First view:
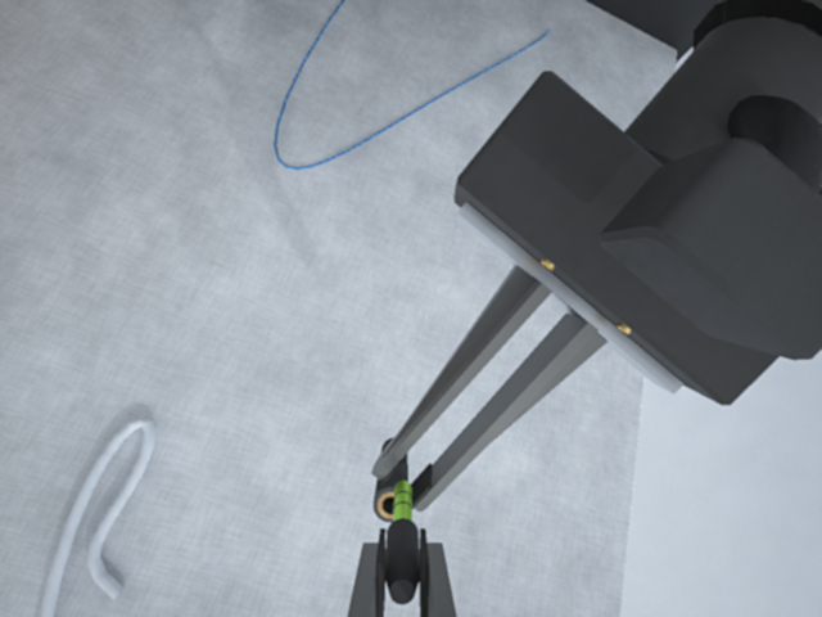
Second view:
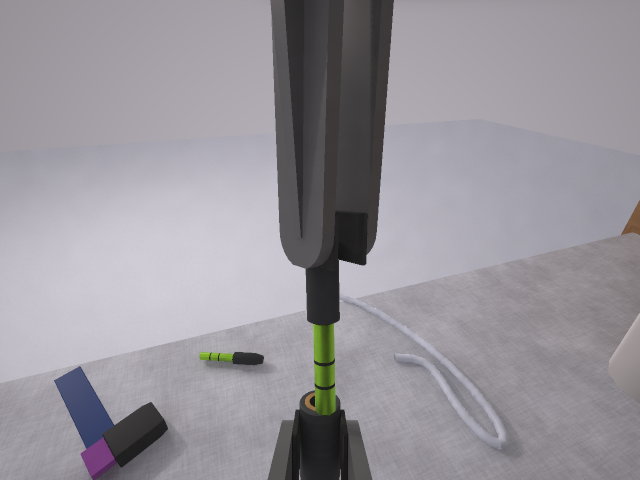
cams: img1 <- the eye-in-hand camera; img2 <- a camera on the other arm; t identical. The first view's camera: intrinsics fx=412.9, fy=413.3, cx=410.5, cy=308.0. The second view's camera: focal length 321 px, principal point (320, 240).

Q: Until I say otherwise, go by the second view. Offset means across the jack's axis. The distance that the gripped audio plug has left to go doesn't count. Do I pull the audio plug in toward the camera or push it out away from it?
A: Push it out away from the camera, 9 mm.
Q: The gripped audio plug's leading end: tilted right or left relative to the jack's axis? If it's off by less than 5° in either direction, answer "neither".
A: neither
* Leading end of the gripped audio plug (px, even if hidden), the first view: (403, 487)
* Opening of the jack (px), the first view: (390, 505)
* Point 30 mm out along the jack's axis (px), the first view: (387, 551)
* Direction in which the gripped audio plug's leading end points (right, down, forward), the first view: [-0.02, -0.05, 1.00]
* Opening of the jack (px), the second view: (320, 401)
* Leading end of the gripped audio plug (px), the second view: (325, 411)
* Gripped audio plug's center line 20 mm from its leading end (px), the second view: (324, 350)
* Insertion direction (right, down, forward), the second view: [0.00, 0.99, 0.14]
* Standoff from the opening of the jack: 3 mm
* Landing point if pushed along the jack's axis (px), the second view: (325, 420)
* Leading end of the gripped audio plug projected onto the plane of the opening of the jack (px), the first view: (403, 483)
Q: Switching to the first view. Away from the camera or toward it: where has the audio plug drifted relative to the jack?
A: Toward it
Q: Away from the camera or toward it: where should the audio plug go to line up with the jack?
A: Away from it
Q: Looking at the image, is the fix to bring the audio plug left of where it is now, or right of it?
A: The fix is to bring it left.
